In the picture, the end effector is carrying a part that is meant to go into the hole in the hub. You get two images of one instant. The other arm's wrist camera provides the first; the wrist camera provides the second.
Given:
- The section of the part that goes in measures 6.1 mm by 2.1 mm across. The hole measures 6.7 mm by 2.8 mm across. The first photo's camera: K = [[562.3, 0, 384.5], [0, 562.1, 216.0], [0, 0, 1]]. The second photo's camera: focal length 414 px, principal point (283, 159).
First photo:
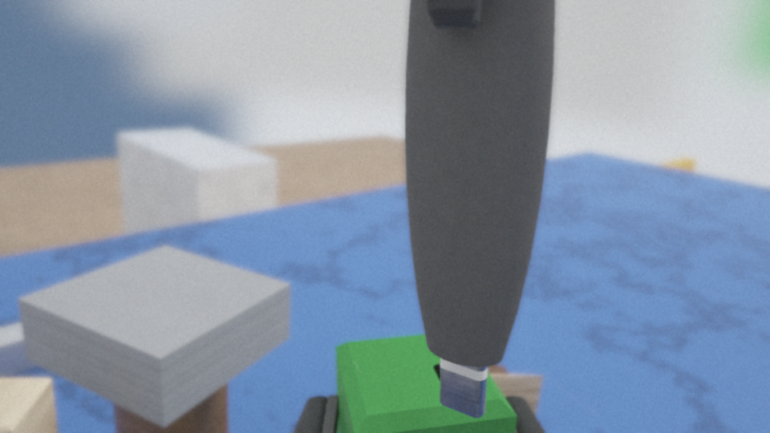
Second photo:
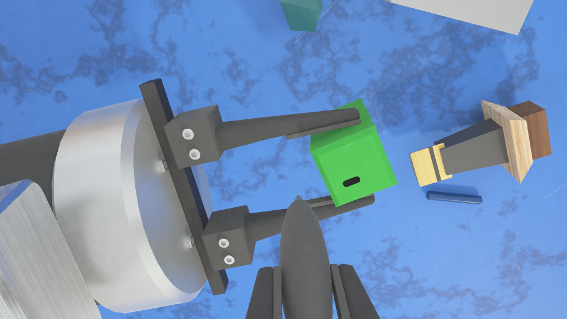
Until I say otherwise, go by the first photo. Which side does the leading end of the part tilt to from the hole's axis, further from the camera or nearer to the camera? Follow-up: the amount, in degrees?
nearer, 5°

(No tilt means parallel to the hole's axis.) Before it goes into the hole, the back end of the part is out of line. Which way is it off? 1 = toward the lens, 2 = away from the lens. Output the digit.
2

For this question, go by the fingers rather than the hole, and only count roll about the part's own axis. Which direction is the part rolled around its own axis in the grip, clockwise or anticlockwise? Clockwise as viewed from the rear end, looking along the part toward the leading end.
clockwise

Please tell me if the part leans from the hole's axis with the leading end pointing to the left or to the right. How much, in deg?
right, 1°

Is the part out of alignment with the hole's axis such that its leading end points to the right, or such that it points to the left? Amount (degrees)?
right, 1°

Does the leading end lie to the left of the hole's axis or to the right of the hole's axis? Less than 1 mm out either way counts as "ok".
right

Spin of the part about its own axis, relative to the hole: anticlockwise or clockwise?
anticlockwise

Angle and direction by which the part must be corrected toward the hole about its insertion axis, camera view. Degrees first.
41° clockwise

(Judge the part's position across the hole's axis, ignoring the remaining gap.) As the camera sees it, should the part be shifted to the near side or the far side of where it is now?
the far side

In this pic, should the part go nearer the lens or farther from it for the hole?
Farther
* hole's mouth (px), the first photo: (445, 374)
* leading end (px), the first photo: (461, 407)
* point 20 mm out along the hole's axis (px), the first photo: (450, 264)
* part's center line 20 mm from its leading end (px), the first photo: (468, 256)
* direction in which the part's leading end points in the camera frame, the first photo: [-0.01, 0.97, 0.23]
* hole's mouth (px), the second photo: (351, 181)
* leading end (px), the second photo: (296, 201)
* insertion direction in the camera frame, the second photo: [0.07, -0.35, 0.93]
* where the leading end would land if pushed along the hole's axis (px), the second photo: (297, 191)

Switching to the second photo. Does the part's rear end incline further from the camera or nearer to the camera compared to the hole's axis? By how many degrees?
nearer, 1°

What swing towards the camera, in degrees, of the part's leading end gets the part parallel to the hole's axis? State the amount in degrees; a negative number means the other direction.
+1
